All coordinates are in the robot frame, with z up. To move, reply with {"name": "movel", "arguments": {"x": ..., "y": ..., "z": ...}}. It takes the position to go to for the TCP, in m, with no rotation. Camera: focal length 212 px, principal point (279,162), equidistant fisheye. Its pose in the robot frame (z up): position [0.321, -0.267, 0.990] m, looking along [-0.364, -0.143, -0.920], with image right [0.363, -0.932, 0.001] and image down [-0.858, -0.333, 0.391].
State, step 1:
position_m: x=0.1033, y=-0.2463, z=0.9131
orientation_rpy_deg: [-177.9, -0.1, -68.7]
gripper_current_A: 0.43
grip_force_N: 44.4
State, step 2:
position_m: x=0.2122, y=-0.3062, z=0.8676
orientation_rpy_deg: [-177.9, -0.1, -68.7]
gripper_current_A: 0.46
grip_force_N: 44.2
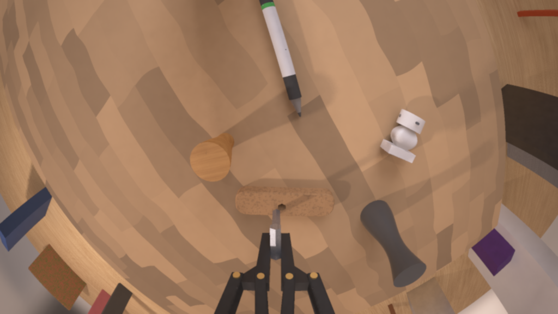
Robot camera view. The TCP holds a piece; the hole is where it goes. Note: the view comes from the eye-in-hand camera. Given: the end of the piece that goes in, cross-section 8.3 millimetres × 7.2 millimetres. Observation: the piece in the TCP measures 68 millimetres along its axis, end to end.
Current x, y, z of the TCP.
x=0.2122, y=-0.3062, z=0.8676
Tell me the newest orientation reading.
[-177.9, -0.1, -68.7]
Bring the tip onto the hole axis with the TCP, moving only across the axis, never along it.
{"name": "movel", "arguments": {"x": 0.2191, "y": -0.3092, "z": 0.8676}}
